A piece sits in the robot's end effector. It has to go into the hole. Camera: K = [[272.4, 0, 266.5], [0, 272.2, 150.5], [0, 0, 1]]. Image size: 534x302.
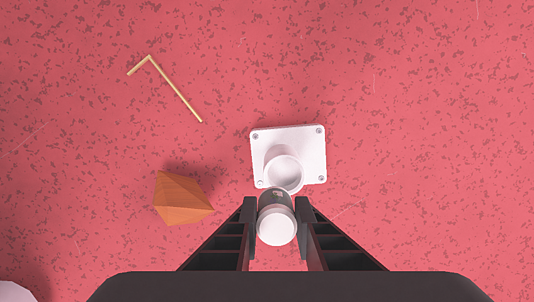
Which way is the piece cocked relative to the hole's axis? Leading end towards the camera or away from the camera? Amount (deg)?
0°

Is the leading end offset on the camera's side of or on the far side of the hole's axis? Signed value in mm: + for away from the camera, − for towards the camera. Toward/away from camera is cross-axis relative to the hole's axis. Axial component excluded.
7

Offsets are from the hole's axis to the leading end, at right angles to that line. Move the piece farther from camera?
No
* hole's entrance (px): [284, 175]
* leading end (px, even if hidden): [274, 200]
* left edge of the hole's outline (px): [267, 178]
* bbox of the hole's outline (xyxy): [267, 159, 302, 192]
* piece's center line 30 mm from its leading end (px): [276, 221]
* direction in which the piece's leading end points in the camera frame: [0.00, -0.21, 0.98]
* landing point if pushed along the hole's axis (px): [273, 185]
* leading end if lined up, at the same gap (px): [287, 189]
